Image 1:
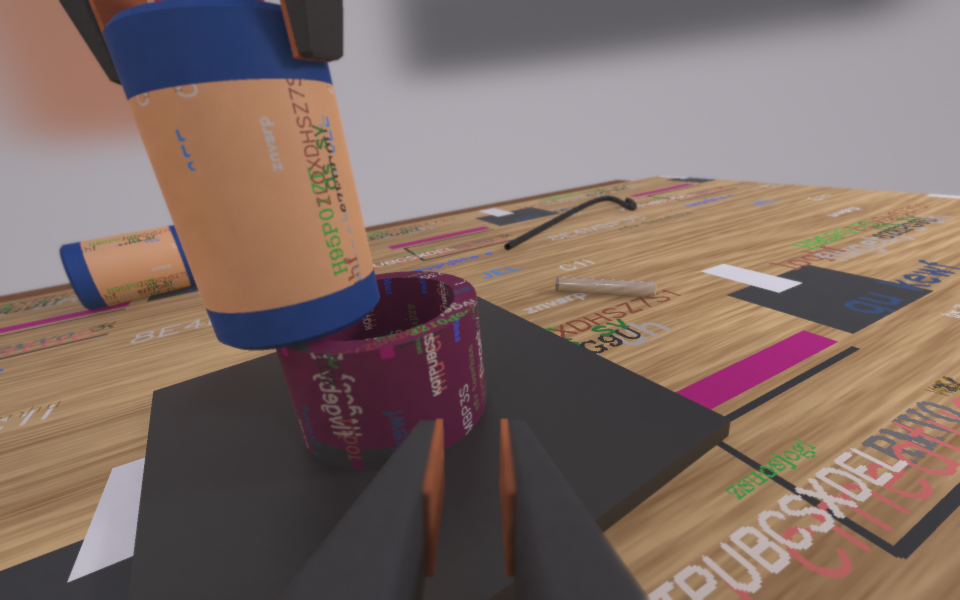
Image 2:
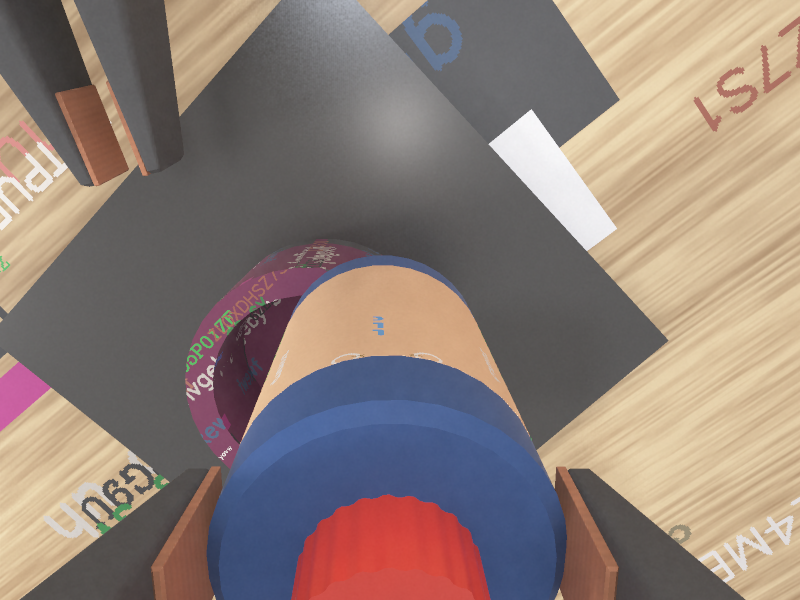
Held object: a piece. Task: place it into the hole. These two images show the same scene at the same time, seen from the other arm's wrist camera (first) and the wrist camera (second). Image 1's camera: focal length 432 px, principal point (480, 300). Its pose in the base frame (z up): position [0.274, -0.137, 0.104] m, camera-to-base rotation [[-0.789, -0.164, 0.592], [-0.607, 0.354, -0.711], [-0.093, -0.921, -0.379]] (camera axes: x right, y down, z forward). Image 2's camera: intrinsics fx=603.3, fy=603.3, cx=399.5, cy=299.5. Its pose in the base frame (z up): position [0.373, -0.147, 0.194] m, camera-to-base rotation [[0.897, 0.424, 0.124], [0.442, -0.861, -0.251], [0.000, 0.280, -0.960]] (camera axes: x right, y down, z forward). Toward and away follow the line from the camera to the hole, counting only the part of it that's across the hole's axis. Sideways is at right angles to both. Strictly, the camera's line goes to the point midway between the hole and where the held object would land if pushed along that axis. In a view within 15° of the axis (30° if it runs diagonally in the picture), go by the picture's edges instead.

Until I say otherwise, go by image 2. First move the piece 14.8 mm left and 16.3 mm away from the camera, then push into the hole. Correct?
No. Swing the piece's tail end 3° left, pivoting on its leading end. Then make that move, and slide it straight in.
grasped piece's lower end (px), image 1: (304, 317)
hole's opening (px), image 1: (377, 303)
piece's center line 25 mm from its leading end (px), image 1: (280, 236)
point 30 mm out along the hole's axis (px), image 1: (358, 210)
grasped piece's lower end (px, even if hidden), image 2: (382, 344)
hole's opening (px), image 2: (311, 390)
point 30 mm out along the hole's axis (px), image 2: (291, 451)
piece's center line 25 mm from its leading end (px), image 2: (383, 390)
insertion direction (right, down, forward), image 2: [0.00, -0.28, 0.96]
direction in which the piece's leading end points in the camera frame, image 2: [-0.04, -0.30, 0.95]
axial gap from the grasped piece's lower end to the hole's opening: 1.1 mm
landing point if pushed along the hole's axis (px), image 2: (382, 343)
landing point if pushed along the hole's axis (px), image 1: (305, 320)

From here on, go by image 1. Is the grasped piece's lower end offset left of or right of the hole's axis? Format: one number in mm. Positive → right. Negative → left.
-22.0

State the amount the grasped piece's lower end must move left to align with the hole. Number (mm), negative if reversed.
-22.0

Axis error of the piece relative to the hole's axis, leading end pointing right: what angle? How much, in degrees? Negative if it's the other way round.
1
